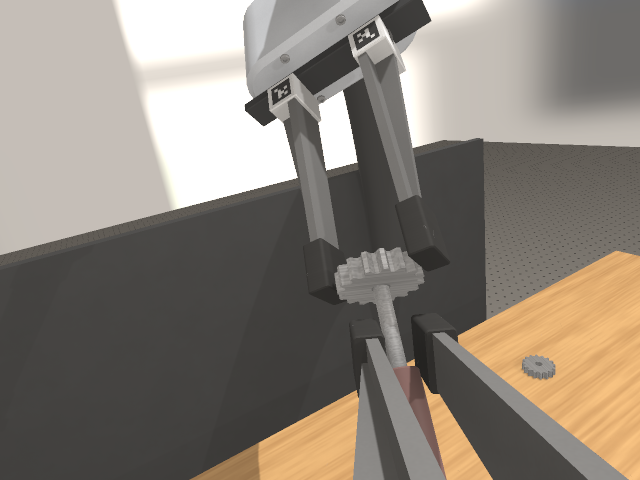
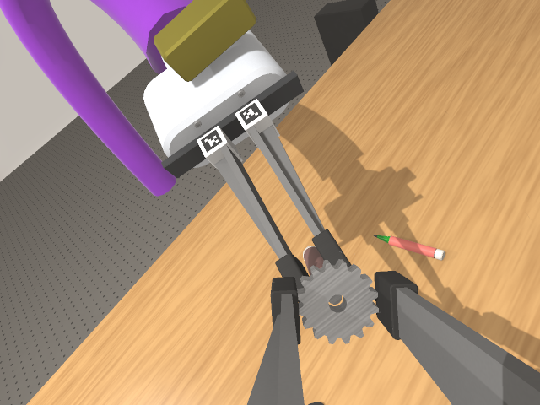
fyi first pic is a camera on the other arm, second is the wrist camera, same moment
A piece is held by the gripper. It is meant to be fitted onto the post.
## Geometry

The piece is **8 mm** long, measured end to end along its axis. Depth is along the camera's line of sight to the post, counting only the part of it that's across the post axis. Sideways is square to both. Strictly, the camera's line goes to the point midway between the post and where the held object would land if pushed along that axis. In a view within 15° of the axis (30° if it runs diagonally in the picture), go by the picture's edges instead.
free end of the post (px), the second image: [334, 297]
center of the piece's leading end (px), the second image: [334, 297]
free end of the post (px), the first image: [380, 288]
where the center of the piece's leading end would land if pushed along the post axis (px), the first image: [381, 288]
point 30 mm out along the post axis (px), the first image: [366, 221]
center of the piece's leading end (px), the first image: [380, 287]
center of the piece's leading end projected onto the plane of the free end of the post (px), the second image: [334, 297]
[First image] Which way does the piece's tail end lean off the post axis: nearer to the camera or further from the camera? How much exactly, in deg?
0.0 degrees
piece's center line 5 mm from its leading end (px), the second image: [336, 301]
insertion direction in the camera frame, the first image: [0.13, 0.86, -0.50]
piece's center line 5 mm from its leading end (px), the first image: [378, 275]
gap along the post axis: 0.2 mm
